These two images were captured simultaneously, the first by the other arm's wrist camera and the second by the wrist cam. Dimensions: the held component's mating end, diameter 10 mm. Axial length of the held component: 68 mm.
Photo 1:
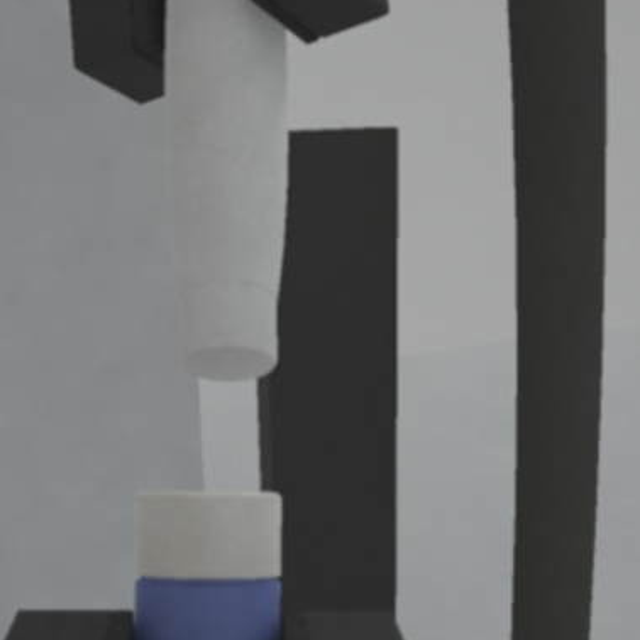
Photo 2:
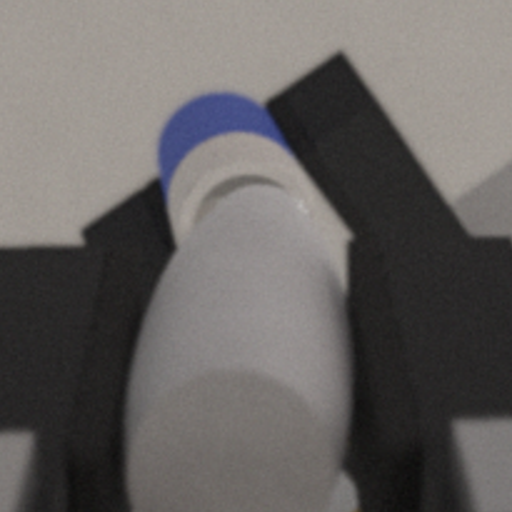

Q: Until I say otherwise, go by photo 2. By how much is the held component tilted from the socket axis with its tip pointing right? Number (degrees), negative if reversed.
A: 5
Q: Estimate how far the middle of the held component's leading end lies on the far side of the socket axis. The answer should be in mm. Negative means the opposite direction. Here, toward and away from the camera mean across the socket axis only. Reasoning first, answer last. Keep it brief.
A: Photo 2: tip at (260, 238), socket at (246, 225)
Photo 1: tip at (228, 364), socket at (209, 492)
Let g be the gap along the axis, d the offset away from photo 2's camera, and s the offset to the right in photo 2
s ≈ 0.8 mm
In photo 2 it looks 1.5 mm out along the axis: 0.38 g + 0.93 d - 0.01 s = 1.5
In photo 1 it looks 13.2 mm out along the axis: 1.0 g + 0.02 d = 13.2
Solving: g = 13.3 mm, d = -3.8 mm
Answer: -3.8
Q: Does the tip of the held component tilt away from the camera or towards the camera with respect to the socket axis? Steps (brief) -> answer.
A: If it were straight, the held component would be seen about 23° from end-on
It's seen about 10° from end-on
Its tail end leans 23 - 10 = 13° towards the camera, so its tip points away from the camera
Answer: away
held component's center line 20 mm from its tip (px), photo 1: (227, 194)
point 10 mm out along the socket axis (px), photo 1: (210, 391)
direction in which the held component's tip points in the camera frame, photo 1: [0.02, 0.95, -0.32]
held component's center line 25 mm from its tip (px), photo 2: (253, 294)
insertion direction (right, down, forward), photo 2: [-0.19, -0.21, 0.96]
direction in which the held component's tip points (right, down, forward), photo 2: [-0.04, -0.01, 1.00]
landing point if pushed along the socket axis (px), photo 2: (241, 189)
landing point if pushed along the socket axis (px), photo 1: (226, 493)
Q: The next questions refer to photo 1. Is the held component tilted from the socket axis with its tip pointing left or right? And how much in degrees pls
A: 1° right
